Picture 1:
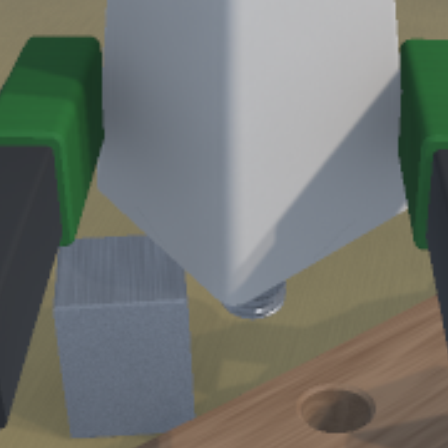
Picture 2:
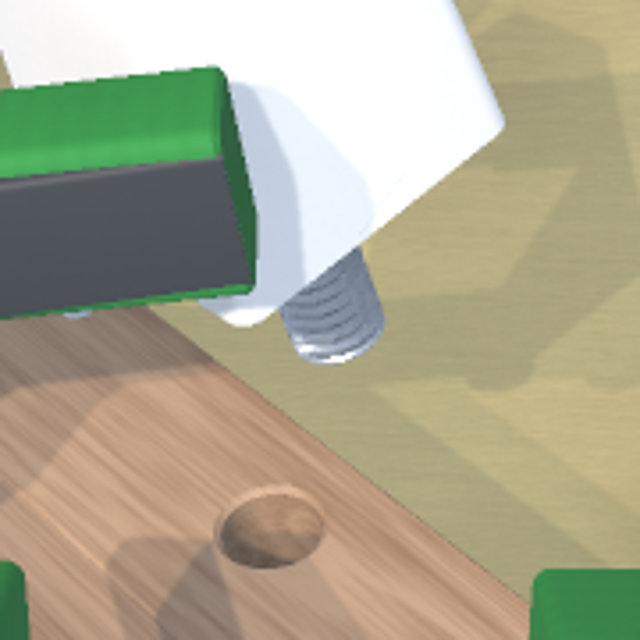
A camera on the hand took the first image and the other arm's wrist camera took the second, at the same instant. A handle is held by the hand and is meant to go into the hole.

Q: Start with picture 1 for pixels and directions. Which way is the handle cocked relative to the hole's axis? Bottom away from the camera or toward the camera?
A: away
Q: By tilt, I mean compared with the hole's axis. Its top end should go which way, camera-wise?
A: Away from the camera.
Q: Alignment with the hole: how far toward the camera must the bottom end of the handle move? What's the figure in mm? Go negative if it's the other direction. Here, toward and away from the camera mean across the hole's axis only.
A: +8.3
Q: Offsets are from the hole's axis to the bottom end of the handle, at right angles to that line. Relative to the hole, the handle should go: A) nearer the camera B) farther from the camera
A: A
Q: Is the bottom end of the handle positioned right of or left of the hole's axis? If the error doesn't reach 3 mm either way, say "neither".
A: left
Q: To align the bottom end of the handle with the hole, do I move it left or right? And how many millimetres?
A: 12.4 mm right
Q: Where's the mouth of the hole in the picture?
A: (335, 407)
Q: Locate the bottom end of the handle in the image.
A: (252, 297)
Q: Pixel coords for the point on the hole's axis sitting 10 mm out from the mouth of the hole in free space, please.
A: (337, 354)
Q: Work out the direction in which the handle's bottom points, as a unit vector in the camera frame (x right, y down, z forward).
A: [-0.05, 0.79, 0.61]
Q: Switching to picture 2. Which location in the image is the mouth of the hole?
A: (271, 526)
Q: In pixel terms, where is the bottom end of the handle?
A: (340, 333)
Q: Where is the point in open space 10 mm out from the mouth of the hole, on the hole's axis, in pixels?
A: (258, 454)
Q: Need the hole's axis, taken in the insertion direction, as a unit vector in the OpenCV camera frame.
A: [0.05, 0.60, 0.80]
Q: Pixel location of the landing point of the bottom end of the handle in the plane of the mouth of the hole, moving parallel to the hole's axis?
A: (353, 438)
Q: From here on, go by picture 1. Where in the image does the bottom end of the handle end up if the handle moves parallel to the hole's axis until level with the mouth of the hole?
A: (254, 373)
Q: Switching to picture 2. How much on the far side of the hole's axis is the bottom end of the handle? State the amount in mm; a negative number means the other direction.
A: +11.2
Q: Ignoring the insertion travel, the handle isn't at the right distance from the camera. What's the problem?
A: It's too far from the camera.
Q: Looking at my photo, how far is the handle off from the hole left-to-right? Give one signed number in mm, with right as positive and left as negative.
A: +9.8 mm
